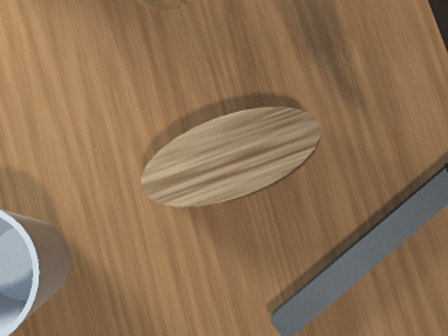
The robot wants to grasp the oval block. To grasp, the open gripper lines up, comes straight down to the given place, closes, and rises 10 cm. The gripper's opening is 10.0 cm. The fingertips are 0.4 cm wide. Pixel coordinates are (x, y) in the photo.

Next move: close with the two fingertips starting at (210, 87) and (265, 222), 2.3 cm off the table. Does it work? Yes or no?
Yes
